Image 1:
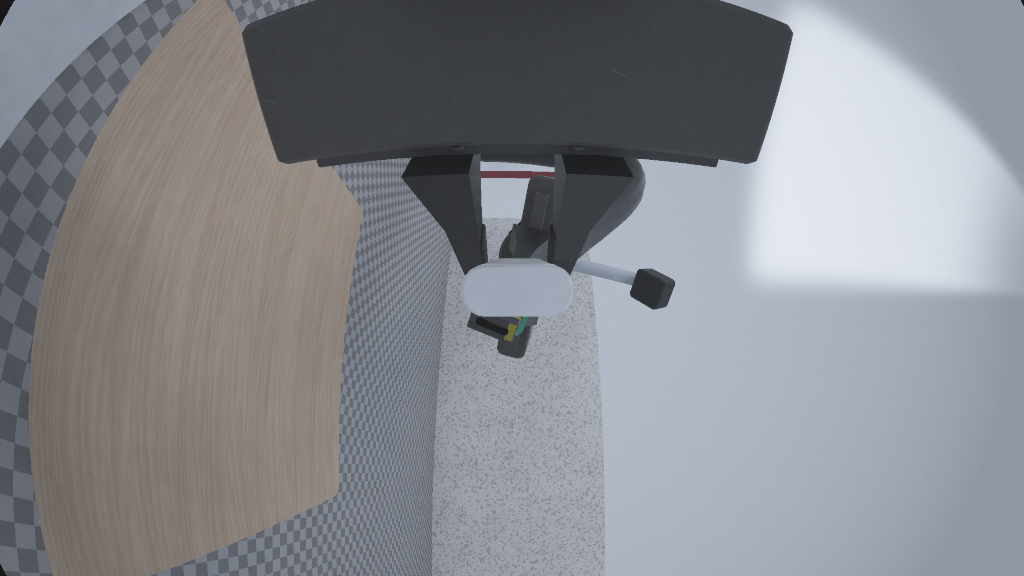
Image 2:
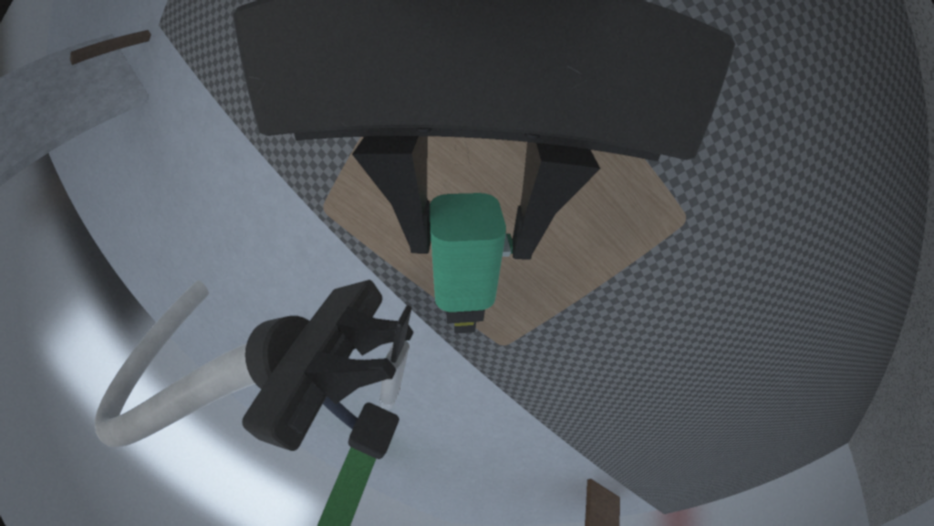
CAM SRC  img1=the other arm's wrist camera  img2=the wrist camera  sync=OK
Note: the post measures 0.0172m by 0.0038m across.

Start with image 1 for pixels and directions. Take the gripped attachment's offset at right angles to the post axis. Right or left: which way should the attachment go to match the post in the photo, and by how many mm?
Right, 13.3 mm

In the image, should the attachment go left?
No

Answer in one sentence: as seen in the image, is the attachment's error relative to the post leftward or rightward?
Its error is leftward.

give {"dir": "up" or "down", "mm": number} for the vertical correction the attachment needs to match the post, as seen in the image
{"dir": "up", "mm": 30.3}

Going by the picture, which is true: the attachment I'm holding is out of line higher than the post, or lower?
lower

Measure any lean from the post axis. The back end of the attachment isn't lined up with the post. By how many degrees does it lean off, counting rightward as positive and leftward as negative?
+10°

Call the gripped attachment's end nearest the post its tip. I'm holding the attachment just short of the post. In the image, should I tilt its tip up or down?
Up
